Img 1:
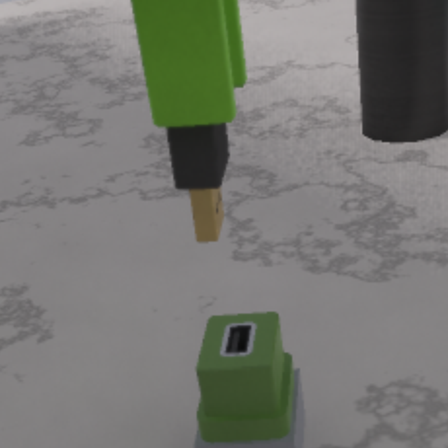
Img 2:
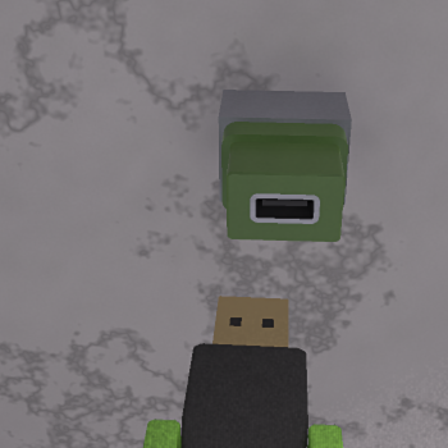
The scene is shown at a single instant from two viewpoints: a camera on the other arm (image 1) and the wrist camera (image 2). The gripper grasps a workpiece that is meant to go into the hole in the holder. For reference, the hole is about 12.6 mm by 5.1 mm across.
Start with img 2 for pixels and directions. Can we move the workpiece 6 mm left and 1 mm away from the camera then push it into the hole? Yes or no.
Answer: No. That move goes the wrong way. Swing the workpiece's back end 2.4° toward the camera, pivoting on its leading end. Move the workpiece 6 mm right and 1 mm away from the camera. Then guide it straight in.

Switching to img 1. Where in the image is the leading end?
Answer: [210, 229]

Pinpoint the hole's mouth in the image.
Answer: [238, 339]

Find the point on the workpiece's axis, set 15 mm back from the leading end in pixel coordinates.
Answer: [201, 158]

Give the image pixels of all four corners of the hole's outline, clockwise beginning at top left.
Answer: [230, 326], [251, 324], [246, 352], [224, 354]

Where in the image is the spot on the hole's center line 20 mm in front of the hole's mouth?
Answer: [225, 260]

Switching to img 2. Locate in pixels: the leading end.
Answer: [253, 306]

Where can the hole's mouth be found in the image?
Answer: [284, 208]

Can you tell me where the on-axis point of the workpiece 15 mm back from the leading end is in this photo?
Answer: [248, 381]

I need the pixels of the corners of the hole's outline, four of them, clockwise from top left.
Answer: [255, 198], [314, 199], [313, 219], [255, 217]

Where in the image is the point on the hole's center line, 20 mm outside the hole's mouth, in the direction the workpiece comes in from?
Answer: [286, 272]

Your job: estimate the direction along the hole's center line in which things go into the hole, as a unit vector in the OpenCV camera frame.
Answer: [0.03, -0.39, 0.92]

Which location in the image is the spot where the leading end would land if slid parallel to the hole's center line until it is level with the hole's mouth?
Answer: [257, 204]

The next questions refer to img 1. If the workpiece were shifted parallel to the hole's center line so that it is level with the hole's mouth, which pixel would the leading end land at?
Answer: [231, 352]
